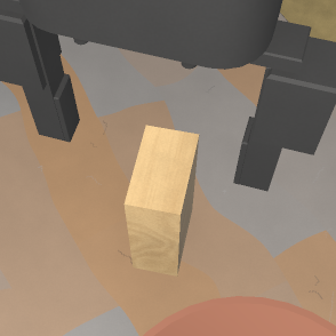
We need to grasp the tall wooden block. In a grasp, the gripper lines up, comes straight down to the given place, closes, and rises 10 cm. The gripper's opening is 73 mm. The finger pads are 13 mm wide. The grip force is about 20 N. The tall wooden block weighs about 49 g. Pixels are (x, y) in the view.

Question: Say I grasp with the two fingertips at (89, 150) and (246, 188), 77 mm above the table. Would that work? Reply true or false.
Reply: false
